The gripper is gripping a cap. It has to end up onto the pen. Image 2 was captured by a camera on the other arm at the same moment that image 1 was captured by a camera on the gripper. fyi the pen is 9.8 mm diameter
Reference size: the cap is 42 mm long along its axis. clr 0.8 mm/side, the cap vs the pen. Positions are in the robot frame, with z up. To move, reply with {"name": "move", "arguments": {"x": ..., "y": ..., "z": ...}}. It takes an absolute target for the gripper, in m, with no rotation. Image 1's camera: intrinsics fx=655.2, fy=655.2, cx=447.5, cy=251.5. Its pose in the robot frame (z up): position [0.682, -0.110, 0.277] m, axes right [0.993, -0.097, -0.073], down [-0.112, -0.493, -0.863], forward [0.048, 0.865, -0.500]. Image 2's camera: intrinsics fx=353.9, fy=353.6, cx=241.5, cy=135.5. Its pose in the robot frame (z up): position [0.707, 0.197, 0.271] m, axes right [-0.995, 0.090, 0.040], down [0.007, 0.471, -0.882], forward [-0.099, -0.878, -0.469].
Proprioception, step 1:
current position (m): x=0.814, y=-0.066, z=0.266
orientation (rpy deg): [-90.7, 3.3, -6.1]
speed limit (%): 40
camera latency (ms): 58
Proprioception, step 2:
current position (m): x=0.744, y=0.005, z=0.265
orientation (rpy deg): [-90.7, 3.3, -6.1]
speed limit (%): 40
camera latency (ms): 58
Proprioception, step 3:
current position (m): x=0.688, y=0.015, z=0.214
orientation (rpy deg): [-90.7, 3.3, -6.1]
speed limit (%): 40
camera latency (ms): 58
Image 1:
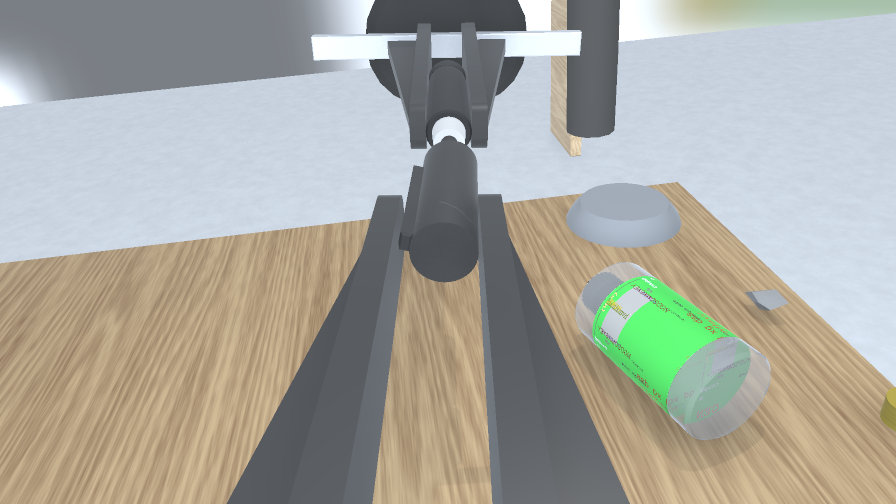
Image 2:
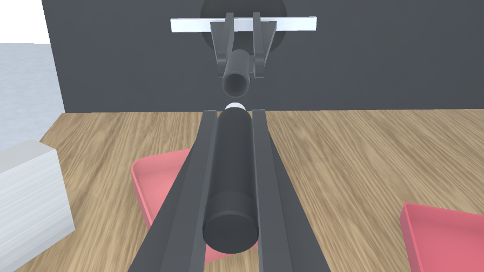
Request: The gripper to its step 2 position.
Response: {"name": "move", "arguments": {"x": 0.744, "y": 0.005, "z": 0.265}}
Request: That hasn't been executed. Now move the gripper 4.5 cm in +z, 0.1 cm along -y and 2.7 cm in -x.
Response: {"name": "move", "arguments": {"x": 0.661, "y": 0.014, "z": 0.259}}
